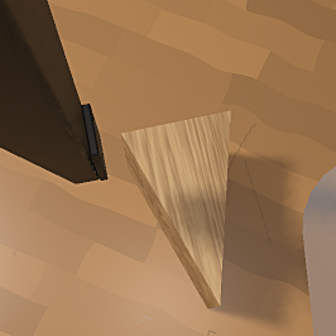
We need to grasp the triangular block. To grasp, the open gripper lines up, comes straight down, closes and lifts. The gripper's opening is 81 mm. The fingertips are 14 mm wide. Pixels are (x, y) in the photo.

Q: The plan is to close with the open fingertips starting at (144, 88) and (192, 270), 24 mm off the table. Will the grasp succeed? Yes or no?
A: No
